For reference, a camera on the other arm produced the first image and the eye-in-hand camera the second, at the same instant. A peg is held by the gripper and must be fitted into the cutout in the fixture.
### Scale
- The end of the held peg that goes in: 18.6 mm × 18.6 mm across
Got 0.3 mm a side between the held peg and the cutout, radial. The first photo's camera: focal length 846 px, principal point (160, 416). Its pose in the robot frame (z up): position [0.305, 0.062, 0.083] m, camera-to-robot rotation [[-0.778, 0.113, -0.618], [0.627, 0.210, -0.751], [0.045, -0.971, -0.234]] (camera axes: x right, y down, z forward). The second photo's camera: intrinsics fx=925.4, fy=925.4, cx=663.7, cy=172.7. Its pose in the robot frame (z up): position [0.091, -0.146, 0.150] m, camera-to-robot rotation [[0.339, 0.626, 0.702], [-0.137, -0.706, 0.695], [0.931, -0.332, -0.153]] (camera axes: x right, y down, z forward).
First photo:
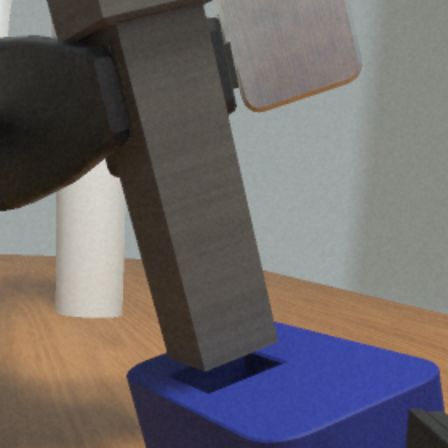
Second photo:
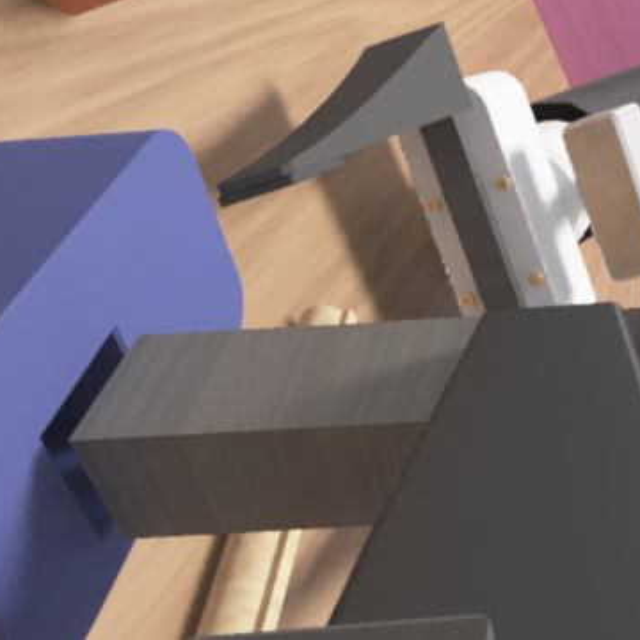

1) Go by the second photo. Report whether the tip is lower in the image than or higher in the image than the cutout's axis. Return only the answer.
Lower

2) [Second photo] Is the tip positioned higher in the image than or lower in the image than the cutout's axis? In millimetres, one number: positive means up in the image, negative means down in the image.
-0.6

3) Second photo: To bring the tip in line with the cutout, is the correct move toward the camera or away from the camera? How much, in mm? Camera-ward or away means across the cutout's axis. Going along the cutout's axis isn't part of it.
Away, 1.7 mm

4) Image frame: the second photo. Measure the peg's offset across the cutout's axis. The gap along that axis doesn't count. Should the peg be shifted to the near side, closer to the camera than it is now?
No
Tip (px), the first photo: (221, 350)
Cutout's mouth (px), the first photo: (226, 368)
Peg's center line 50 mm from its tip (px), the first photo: (165, 121)
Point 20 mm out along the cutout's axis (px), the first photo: (206, 282)
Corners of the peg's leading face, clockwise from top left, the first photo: (168, 358), (236, 331), (278, 341), (205, 371)
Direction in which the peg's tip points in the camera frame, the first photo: [0.26, 0.91, 0.34]
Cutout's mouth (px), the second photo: (109, 431)
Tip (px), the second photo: (131, 434)
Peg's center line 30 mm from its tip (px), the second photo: (356, 422)
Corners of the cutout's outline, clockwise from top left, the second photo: (115, 330), (163, 427), (103, 538), (43, 437)
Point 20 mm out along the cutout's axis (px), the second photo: (258, 420)
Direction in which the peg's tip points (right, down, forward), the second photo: [-1.00, 0.05, 0.00]
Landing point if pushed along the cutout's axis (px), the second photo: (102, 437)
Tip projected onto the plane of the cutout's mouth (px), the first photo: (225, 366)

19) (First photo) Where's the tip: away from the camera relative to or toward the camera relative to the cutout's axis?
Away
